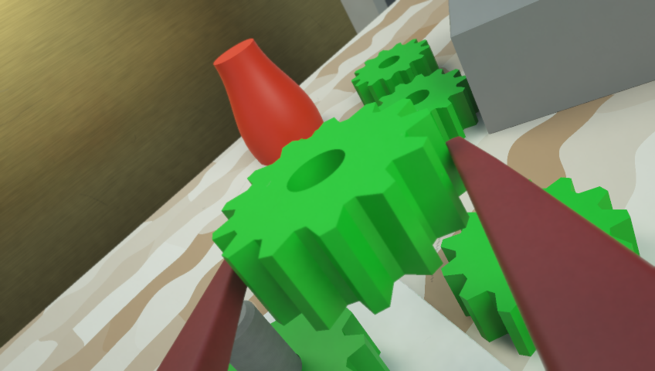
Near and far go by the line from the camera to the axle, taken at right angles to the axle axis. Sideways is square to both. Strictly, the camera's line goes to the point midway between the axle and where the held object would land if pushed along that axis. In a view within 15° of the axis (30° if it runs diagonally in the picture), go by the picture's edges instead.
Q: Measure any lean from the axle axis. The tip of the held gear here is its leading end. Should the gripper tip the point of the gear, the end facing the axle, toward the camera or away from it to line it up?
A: Away from it

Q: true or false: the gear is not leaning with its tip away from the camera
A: true

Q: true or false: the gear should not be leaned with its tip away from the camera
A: false

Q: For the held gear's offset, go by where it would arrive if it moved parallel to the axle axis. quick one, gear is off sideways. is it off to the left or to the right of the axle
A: to the right

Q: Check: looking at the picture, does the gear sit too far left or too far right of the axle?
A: Too far right

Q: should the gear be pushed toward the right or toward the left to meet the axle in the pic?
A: toward the left
